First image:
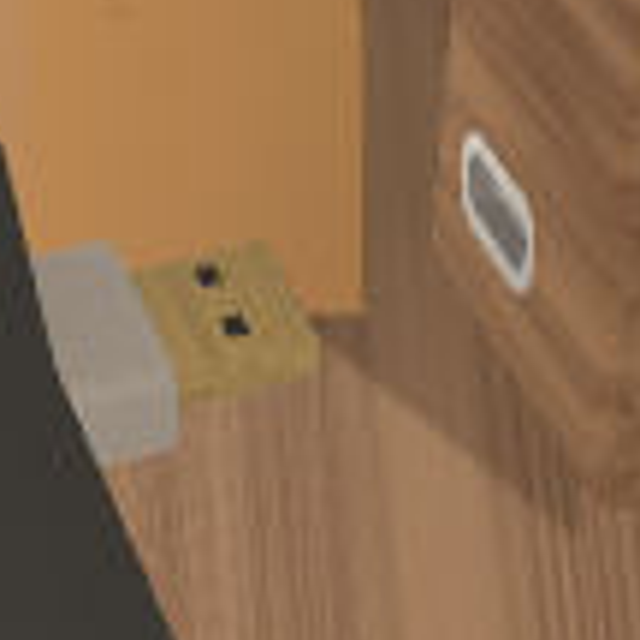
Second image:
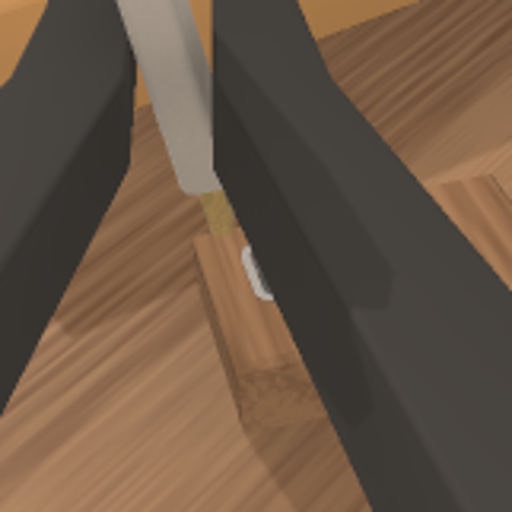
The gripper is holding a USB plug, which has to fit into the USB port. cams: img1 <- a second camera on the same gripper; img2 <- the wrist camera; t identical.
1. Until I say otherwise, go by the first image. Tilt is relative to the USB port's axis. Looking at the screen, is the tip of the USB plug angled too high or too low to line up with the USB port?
Too high

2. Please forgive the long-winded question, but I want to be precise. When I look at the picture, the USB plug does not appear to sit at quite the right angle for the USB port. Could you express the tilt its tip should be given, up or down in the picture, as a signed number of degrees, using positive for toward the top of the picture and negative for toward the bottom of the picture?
-11°

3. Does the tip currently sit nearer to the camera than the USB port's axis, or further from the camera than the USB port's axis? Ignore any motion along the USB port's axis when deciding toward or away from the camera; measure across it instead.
further

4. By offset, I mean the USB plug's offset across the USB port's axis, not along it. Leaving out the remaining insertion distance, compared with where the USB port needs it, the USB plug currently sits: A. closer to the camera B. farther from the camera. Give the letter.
B

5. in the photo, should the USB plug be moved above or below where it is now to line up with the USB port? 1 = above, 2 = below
1

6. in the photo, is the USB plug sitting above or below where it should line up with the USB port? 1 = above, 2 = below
2
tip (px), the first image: (291, 305)
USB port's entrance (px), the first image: (496, 210)
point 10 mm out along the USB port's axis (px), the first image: (279, 217)
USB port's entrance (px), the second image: (268, 270)
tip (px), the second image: (221, 209)
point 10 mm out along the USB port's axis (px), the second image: (260, 192)
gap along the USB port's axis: 9 mm
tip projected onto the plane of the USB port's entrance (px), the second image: (230, 280)
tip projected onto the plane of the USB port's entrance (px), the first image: (490, 298)

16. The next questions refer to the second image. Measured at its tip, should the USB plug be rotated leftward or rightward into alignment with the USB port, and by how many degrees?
Leftward, 8°

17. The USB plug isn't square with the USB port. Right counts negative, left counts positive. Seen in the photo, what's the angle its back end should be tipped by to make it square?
-8°

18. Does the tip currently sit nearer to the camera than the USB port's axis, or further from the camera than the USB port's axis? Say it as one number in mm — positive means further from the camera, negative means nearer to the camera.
-1
